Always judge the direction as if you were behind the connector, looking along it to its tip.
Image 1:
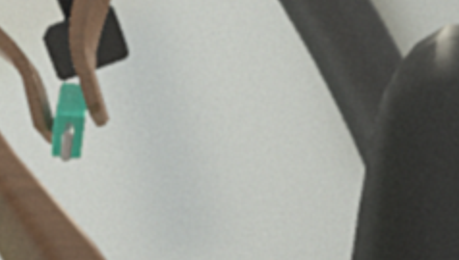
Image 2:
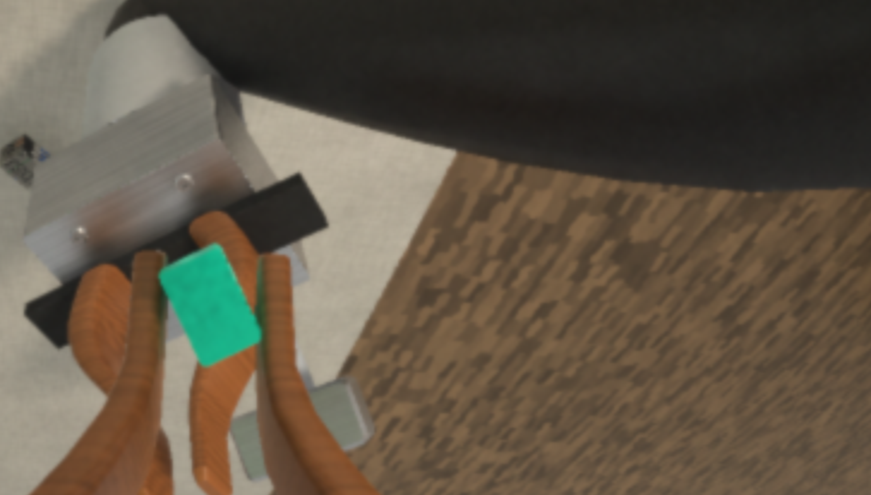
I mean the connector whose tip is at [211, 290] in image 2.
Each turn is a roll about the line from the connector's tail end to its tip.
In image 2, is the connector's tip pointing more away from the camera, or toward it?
Away
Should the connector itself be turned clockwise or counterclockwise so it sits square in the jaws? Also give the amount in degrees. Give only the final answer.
Clockwise, 27°
